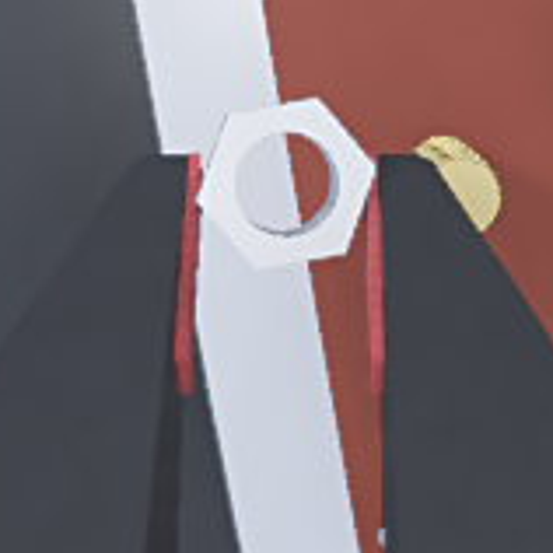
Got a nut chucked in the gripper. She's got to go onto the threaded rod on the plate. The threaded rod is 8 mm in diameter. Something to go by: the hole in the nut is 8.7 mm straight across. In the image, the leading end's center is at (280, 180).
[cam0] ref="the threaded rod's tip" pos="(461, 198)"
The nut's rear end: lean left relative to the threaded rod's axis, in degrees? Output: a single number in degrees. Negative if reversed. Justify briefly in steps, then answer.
Leading end at (280, 180)
10 mm back along its center line: (290, 186)
If it were straight, that would be at (282, 200)
The difference has a component of 7.5 px right
At about 12.6 px/mm, that's 7.5 / 12.6 = 0.6 mm
Its rear end leans asin(0.6 / 10) = 3° that way, so its leading end points left
Answer: -3

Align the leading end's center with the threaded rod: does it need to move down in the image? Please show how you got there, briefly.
Leading end at (280, 180), threaded rod at (461, 198)
Gap along the axis ≈ 8.2 mm
Pushed straight on, it lands at (279, 166)
Its miss has a component of 34.0 px up in the image
Scale that way ≈ 10.78 px/mm
Offset = 34.0 / 10.78 = 3.2 mm
Answer: Yes

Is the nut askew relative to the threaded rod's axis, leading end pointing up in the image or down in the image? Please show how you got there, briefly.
Leading end at (280, 180)
10 mm back along its center line: (290, 186)
If it were straight, that would be at (282, 200)
The difference has a component of 13.9 px up in the image
At about 12.43 px/mm, that's 13.9 / 12.43 = 1.1 mm
Its rear end leans asin(1.1 / 10) = 6° that way, so its leading end points down in the image
Answer: Down
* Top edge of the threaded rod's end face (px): (461, 157)
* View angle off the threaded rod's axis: 13 deg
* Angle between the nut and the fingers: 45 deg
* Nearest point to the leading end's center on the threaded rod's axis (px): (473, 215)
